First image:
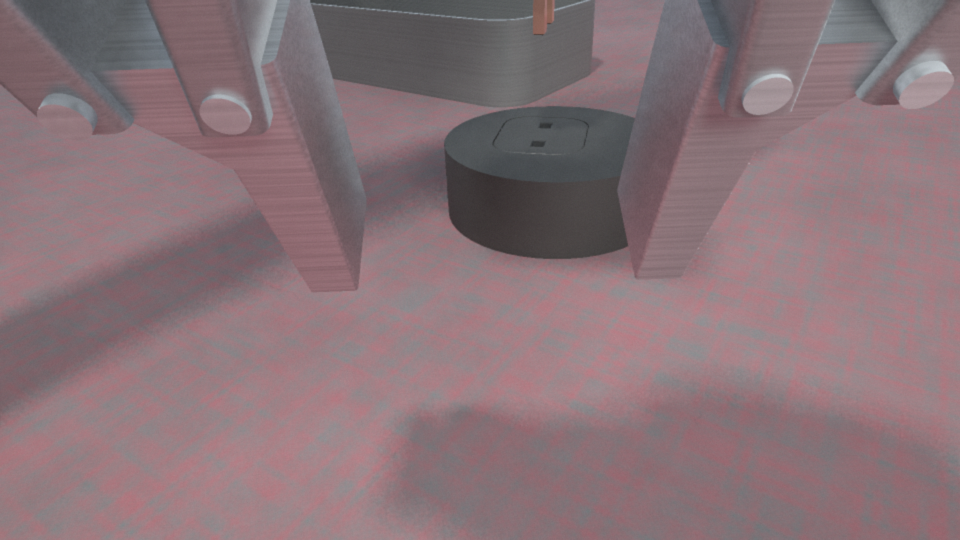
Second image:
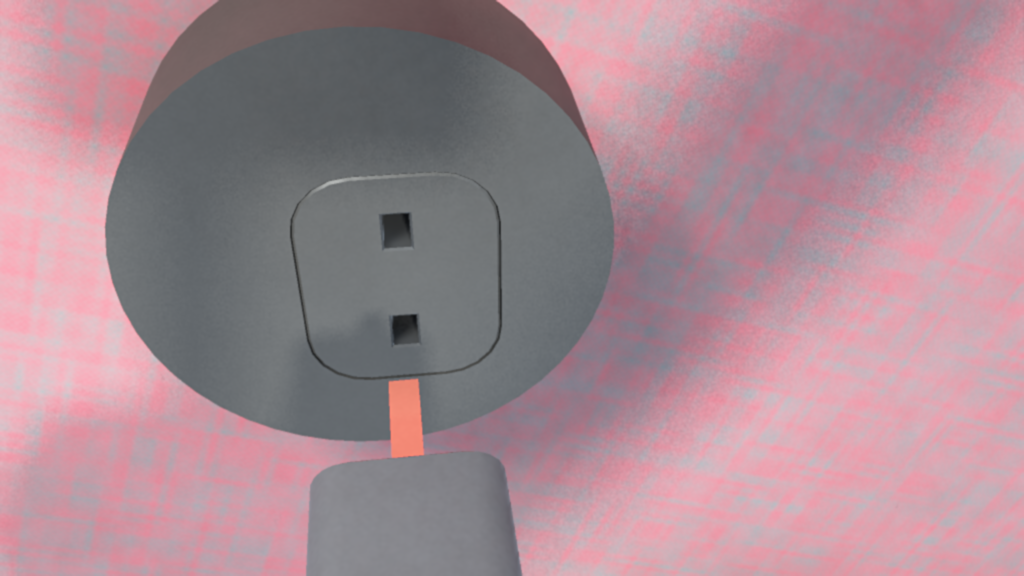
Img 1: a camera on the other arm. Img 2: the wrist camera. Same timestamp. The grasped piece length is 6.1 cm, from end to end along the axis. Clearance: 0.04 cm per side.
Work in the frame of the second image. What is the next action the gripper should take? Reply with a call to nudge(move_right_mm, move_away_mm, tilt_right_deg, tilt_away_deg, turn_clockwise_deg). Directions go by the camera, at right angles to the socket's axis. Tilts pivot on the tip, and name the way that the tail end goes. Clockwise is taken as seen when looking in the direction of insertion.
nudge(0.0, -0.1, 0, 0, 0)

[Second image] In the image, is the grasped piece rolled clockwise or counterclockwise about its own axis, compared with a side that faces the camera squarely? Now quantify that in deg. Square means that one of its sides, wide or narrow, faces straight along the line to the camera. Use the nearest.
counterclockwise, 1 degree

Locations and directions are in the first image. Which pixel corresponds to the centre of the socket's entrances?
x=541, y=134

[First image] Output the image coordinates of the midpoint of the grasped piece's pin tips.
x=544, y=28

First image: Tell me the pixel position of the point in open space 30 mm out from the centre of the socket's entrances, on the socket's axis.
x=543, y=57

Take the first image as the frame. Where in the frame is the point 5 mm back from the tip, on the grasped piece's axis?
x=544, y=13

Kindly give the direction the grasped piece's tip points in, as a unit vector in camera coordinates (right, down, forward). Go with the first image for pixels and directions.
[0.03, 0.86, 0.52]

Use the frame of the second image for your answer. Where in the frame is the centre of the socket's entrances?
x=401, y=283

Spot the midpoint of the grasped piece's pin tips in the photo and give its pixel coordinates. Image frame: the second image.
x=409, y=449

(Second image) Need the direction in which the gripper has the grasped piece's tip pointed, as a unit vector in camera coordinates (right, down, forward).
[-0.13, -0.60, 0.79]

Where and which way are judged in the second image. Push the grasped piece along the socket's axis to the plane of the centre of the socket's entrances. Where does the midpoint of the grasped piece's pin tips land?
x=401, y=283

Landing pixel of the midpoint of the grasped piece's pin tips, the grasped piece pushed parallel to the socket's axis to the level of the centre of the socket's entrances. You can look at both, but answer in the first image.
x=541, y=133

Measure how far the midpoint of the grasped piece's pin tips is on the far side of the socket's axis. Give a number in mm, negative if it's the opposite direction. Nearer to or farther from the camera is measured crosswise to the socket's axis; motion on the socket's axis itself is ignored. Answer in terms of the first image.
0
